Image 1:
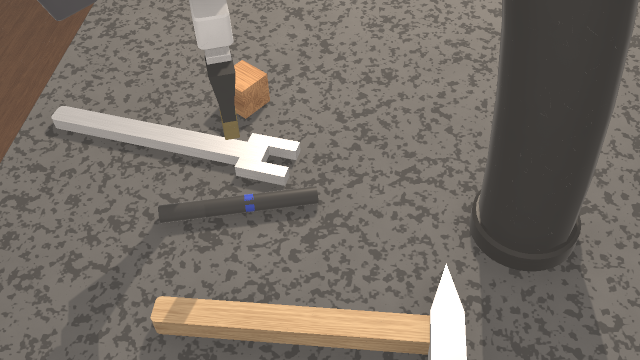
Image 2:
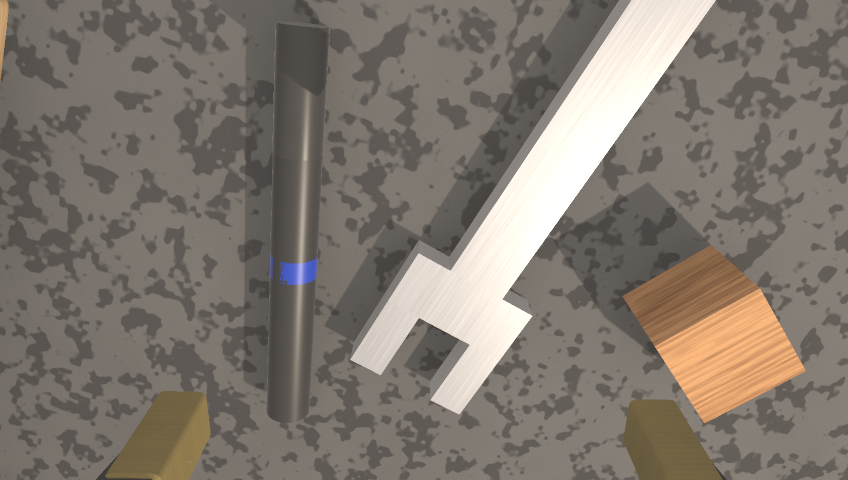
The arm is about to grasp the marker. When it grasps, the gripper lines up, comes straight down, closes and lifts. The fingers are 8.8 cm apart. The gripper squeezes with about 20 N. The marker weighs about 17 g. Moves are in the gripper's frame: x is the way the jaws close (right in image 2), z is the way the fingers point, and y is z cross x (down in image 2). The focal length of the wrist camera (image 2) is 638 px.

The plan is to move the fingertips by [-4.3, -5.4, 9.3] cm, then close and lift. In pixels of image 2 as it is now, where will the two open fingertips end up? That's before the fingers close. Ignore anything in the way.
[146, 86] and [426, 92]

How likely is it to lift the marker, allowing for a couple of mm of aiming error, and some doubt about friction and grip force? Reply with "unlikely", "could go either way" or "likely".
likely

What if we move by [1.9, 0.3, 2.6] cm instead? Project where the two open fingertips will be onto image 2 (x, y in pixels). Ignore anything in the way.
[320, 360] and [669, 366]

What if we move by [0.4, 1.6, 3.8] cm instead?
[272, 377] and [591, 382]

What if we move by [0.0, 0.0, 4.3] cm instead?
[258, 317] and [579, 322]
